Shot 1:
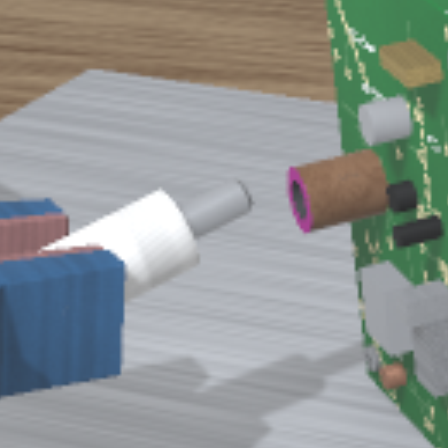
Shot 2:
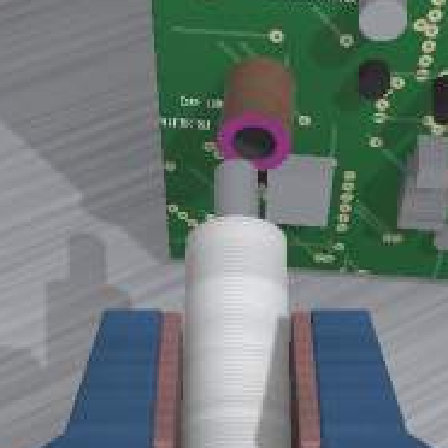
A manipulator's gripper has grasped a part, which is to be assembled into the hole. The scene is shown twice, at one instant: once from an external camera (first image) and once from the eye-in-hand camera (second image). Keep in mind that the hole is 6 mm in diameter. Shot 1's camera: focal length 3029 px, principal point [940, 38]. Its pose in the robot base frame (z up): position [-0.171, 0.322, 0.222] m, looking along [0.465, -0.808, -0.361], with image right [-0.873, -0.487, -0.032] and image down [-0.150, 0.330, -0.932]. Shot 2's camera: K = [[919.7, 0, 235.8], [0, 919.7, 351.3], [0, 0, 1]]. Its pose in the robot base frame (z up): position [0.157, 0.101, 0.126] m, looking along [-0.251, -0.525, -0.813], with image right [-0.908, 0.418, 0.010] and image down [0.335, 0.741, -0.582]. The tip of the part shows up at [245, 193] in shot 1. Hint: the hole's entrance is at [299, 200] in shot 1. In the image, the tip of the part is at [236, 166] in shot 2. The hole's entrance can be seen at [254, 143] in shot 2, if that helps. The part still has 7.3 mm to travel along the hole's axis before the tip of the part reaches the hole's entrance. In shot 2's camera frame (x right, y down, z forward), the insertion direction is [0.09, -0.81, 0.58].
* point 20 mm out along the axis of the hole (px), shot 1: [165, 233]
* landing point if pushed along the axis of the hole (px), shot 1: [293, 181]
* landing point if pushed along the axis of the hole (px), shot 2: [241, 128]
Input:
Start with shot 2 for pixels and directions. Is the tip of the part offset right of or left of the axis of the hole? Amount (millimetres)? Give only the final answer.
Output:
left, 1.9 mm
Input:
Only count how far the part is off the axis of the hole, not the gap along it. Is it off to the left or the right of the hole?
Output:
left
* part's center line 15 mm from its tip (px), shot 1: [153, 240]
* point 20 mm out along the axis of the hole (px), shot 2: [240, 255]
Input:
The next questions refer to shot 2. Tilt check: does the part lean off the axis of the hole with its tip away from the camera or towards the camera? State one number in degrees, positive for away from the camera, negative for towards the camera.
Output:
-12
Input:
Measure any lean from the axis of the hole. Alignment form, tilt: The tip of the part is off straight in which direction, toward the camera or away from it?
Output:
The tip is off straight by 12° toward the camera.
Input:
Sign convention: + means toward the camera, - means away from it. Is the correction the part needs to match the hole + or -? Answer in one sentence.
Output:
The correction is -.
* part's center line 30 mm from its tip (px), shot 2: [236, 387]
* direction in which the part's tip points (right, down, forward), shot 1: [0.78, -0.43, 0.45]
